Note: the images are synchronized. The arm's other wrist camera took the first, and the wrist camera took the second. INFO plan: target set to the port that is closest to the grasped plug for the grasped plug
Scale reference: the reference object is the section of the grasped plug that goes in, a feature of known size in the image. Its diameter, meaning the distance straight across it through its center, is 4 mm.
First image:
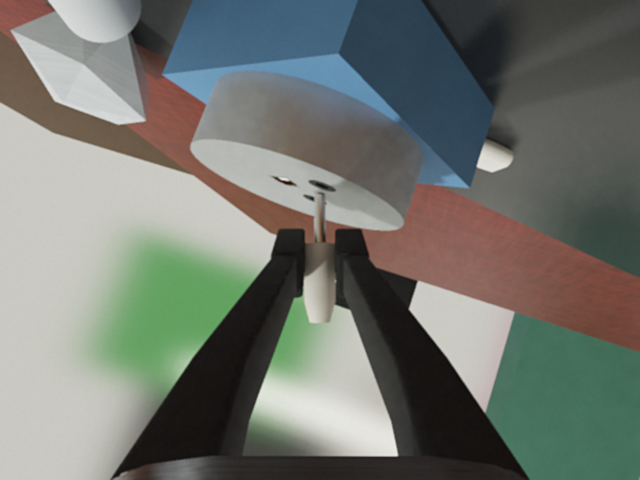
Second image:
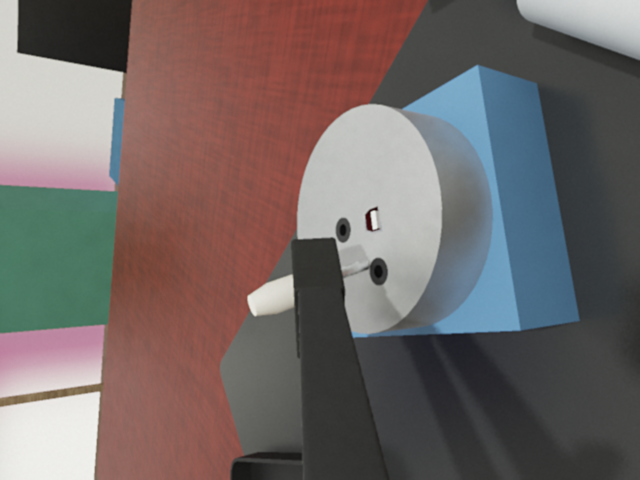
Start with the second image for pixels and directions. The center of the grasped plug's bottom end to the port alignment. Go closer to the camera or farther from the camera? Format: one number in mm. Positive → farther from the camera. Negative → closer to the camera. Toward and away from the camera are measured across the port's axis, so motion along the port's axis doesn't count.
-4
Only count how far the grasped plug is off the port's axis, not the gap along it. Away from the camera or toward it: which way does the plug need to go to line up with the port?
toward
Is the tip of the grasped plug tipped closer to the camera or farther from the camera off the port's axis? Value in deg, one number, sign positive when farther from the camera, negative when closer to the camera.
-11
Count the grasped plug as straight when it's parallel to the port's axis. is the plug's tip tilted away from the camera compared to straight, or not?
no
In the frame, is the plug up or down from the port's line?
It's up from the line in the frame.
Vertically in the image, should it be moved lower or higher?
Lower
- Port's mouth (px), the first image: (322, 185)
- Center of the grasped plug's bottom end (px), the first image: (319, 193)
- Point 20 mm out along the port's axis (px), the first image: (302, 240)
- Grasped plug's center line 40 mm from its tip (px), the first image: (319, 308)
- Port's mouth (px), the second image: (378, 271)
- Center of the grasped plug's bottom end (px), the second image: (367, 263)
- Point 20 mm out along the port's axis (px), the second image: (332, 273)
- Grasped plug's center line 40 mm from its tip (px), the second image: (265, 301)
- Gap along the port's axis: 2 mm
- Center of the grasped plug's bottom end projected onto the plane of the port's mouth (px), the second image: (370, 263)
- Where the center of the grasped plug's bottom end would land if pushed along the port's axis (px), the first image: (321, 189)
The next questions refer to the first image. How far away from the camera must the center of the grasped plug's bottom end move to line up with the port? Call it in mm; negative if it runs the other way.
-5
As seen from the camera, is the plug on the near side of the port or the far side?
far
